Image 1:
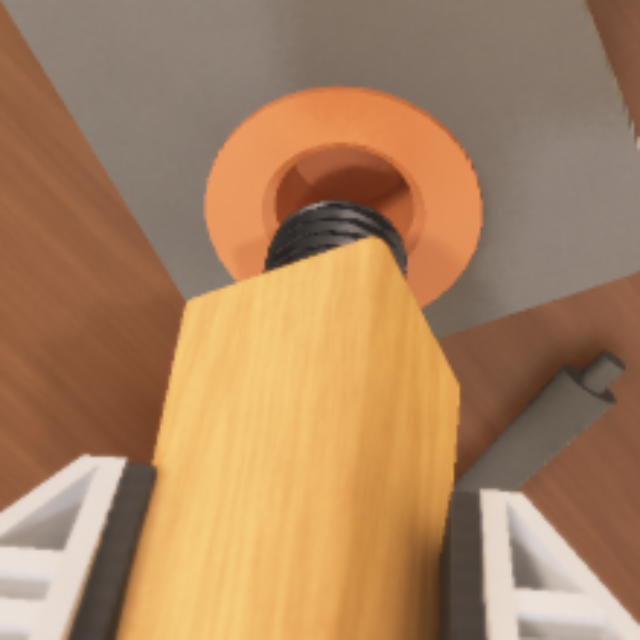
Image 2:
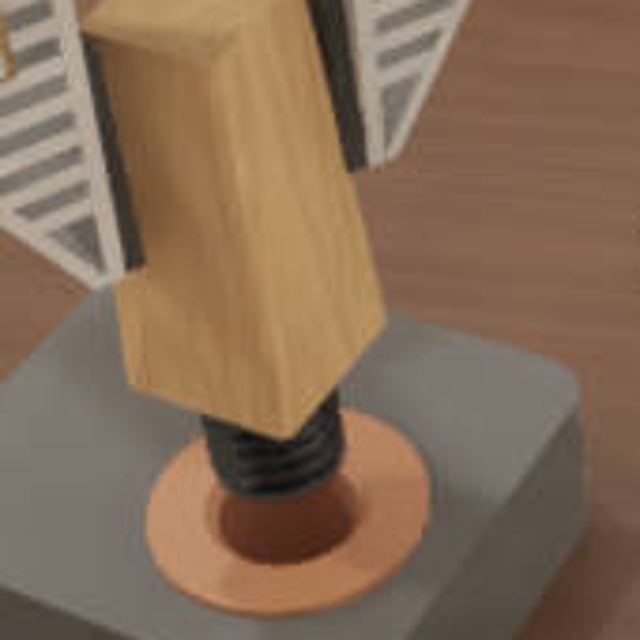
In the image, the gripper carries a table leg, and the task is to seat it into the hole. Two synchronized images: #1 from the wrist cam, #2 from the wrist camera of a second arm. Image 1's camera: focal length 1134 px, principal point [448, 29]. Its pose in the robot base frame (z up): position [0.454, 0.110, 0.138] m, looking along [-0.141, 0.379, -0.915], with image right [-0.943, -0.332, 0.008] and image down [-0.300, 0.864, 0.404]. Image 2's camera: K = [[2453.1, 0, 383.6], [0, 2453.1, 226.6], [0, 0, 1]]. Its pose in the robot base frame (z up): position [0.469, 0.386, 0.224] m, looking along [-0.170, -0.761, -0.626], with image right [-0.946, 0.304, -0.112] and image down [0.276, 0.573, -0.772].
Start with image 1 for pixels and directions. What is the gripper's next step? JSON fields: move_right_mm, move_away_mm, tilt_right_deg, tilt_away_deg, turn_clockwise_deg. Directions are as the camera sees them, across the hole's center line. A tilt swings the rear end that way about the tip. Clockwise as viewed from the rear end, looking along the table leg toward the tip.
{"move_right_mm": 0.0, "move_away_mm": -0.3, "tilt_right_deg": 0, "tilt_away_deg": 0, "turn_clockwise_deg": 0}

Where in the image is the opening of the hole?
[343, 214]

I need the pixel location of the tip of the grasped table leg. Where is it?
[338, 255]

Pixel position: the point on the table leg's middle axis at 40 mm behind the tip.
[297, 545]

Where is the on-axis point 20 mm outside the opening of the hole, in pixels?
[329, 321]

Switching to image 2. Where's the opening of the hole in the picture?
[287, 504]

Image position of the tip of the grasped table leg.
[279, 457]

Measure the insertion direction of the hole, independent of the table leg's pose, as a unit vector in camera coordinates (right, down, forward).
[0.11, 0.77, 0.63]

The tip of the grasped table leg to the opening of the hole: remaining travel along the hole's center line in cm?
0.8 cm

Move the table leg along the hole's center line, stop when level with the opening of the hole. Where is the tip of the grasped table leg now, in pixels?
[288, 505]

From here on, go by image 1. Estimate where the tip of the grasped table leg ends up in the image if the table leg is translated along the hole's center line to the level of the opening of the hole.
[343, 216]

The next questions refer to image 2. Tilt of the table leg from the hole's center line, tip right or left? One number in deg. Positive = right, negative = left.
0
